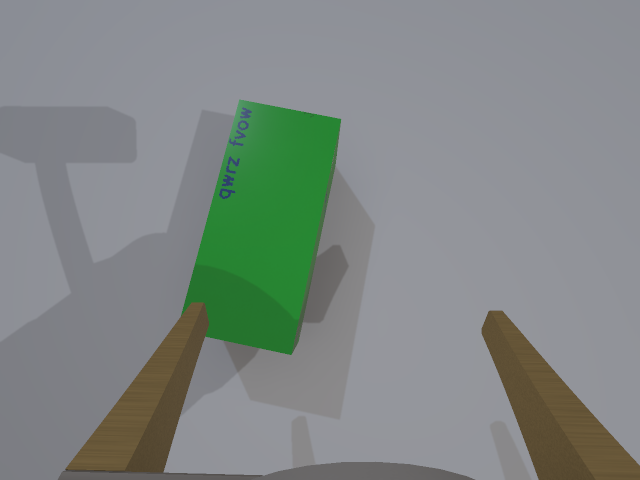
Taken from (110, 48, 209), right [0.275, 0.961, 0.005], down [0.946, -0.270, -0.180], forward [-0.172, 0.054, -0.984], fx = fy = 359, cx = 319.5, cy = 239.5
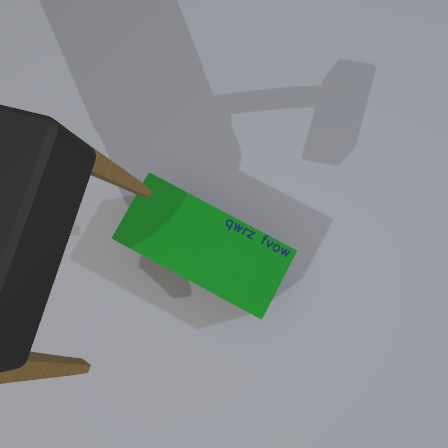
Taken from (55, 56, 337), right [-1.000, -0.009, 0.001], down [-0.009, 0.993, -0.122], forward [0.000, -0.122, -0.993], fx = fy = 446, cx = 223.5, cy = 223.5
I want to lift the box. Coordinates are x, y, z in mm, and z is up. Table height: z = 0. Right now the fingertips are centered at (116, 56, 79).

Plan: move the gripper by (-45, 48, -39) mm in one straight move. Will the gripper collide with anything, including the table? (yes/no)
yes
